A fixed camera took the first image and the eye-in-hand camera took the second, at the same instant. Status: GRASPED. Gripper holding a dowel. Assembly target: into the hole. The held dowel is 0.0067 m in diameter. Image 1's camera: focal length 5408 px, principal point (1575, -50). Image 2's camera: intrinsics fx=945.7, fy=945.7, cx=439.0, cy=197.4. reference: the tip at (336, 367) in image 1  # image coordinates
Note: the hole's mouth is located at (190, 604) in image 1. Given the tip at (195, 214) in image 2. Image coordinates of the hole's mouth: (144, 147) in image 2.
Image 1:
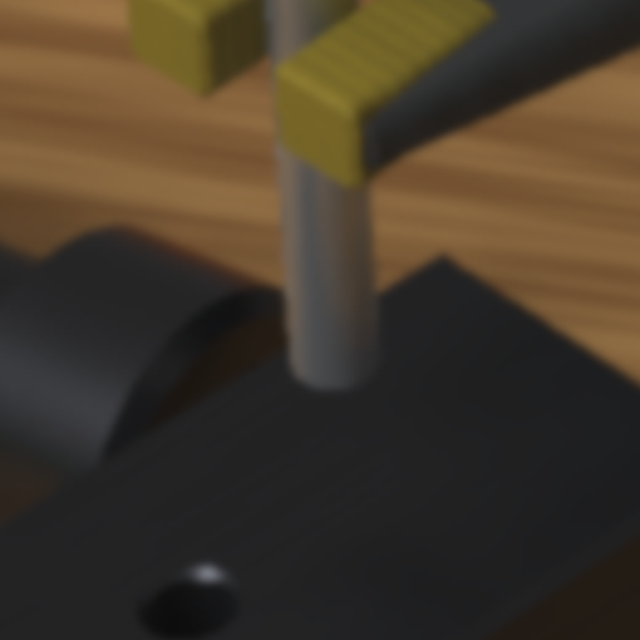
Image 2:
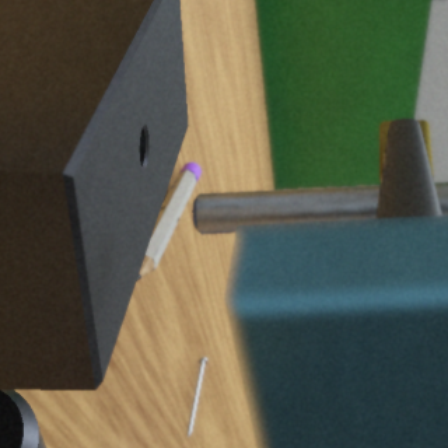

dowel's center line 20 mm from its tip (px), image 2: (320, 208)
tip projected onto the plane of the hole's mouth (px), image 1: (354, 475)
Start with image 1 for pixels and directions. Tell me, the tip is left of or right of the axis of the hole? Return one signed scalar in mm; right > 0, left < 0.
+13.7
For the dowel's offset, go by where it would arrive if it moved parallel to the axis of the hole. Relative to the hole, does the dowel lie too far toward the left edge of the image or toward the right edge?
It lies too far toward the right edge.
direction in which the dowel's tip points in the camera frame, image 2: [-1.00, 0.05, -0.03]
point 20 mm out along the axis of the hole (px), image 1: (152, 406)
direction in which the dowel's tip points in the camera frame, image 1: [-0.10, 0.76, 0.64]
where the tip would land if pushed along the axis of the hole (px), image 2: (124, 212)
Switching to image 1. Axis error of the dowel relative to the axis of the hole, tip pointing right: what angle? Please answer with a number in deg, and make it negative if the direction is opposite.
-3.8
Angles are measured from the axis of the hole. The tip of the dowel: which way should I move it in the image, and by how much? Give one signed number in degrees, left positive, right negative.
-3.8°
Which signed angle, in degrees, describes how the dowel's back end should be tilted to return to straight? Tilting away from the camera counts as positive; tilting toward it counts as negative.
+4.7°
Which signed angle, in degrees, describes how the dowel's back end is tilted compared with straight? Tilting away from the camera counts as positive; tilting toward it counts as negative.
-4.7°
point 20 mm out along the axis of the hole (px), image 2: (260, 151)
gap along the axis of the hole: 11.2 mm
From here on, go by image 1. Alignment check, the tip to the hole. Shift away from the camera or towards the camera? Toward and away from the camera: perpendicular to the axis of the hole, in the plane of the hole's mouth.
towards
